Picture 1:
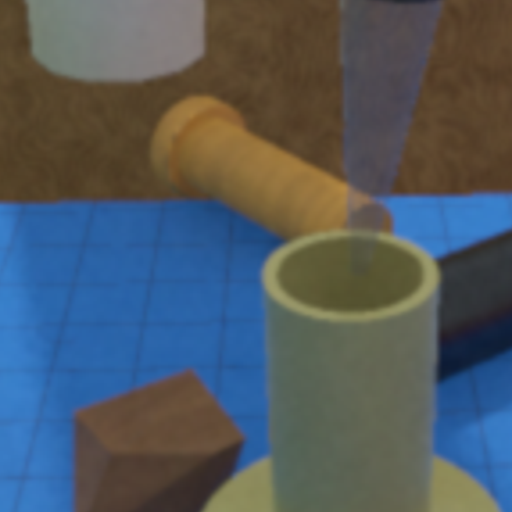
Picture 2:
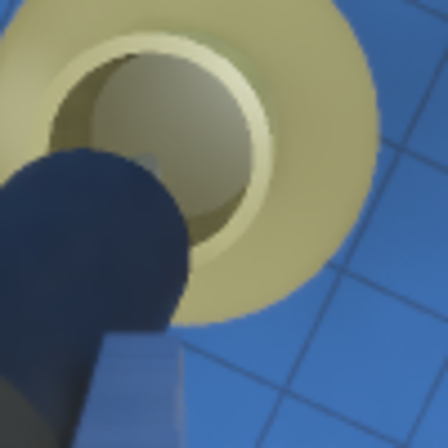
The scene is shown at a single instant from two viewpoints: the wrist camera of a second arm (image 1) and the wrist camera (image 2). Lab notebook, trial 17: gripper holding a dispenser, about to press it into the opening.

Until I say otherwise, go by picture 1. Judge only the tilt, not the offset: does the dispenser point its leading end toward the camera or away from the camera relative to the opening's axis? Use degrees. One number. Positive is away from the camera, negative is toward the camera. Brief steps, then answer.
Leading end at (359, 270)
30 mm back along its center line: (385, 44)
If it were straight, that would be at (358, 44)
The difference has a component of 0.8 px away from the camera
At about 3.3 px/mm, that's 0.8 / 3.3 = 0.2 mm
Its back end leans asin(0.2 / 30) = 0° that way
So: 0
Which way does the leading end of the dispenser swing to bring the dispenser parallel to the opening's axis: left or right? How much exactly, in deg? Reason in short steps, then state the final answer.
Leading end at (359, 270)
30 mm back along its center line: (385, 44)
If it were straight, that would be at (358, 44)
The difference has a component of 26.8 px right
At about 8.76 px/mm, that's 26.8 / 8.76 = 3.1 mm
Its back end leans asin(3.1 / 30) = 6° that way, so its leading end points left
So: right, 6°
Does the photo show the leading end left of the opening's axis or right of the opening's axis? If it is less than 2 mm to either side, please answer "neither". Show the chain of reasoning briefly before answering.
Leading end at (359, 270), opening at (350, 273)
Gap along the axis ≈ 0.3 mm
Pushed straight in, it lands at (359, 272)
Its miss has a component of 8.3 px right
Scale that way ≈ 8.04 px/mm
Offset = 8.3 / 8.04 = 1.0 mm
So: neither
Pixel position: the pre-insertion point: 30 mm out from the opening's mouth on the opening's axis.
(349, 47)
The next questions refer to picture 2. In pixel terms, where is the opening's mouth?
(150, 154)
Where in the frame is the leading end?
(147, 166)
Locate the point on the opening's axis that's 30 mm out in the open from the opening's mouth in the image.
(120, 180)
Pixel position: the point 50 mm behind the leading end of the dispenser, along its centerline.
(60, 288)
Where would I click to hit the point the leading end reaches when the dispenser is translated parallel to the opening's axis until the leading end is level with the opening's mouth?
(147, 165)
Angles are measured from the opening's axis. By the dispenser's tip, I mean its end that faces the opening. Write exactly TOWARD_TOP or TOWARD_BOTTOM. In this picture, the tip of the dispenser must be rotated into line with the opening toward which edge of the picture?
TOWARD_BOTTOM
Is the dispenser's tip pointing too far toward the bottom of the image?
No
